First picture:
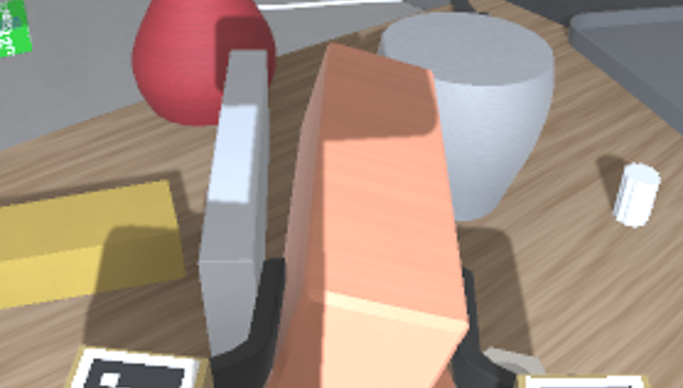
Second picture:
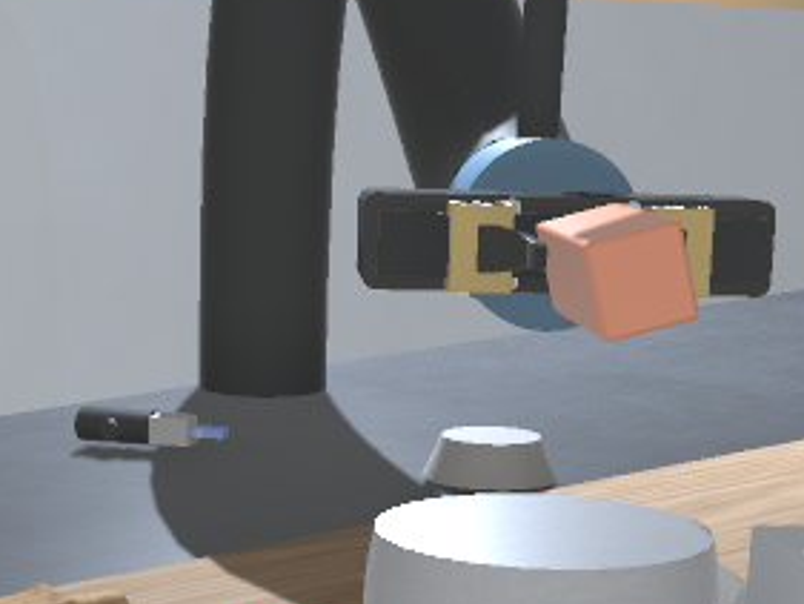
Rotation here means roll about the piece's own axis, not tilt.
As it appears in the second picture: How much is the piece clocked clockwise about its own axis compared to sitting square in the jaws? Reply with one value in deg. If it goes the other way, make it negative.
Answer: -15
